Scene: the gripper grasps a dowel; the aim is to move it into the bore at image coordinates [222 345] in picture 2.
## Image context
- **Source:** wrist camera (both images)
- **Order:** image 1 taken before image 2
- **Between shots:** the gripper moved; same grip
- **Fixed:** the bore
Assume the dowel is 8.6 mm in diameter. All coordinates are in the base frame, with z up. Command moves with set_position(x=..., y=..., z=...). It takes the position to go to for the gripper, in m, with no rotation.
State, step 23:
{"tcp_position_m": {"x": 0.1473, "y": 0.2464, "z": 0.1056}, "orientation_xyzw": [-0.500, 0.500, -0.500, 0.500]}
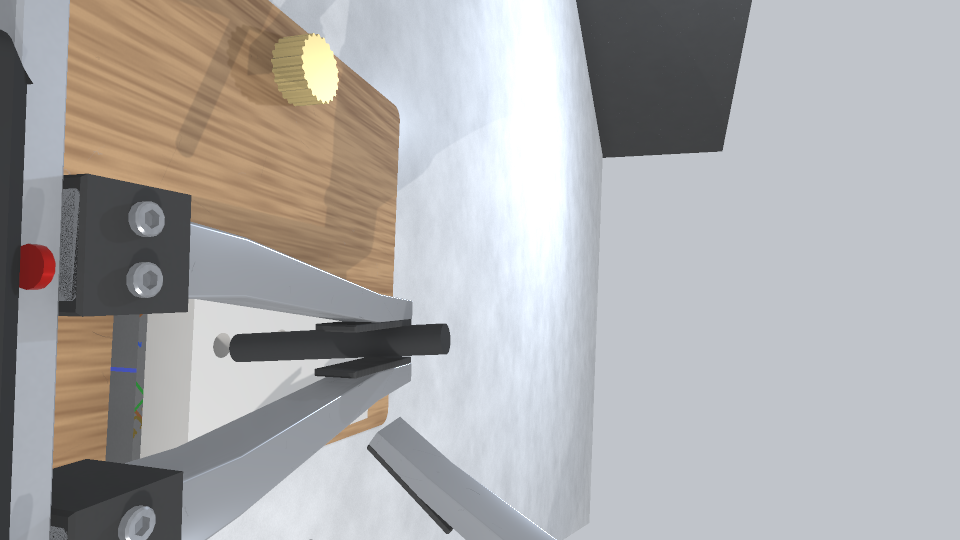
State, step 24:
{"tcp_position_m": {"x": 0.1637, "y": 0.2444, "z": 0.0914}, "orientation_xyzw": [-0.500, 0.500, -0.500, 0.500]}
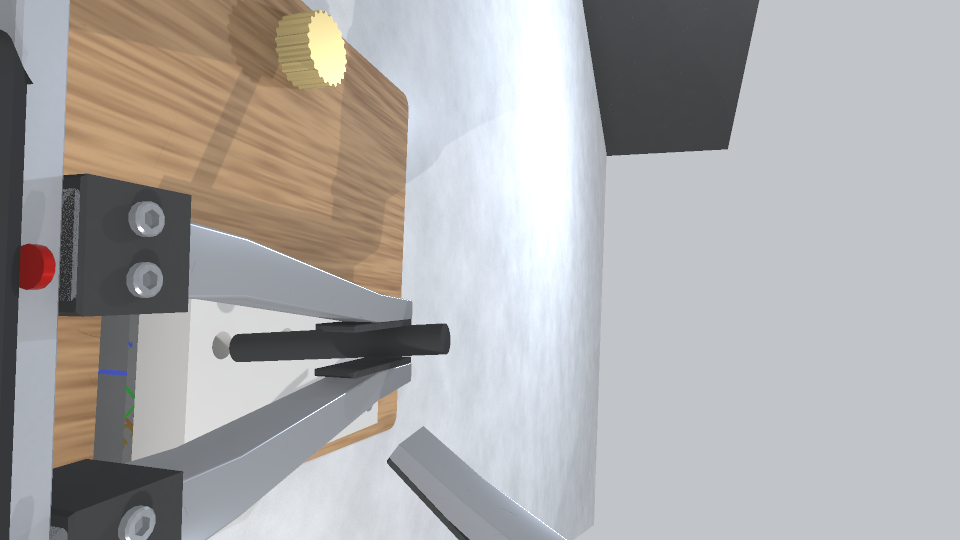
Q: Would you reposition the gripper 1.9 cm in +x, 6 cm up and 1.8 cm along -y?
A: set_position(x=0.1827, y=0.2264, z=0.1514)
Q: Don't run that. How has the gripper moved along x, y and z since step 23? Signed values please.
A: {"x": 0.0164, "y": -0.0020, "z": -0.0142}
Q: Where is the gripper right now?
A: {"x": 0.1637, "y": 0.2444, "z": 0.0914}
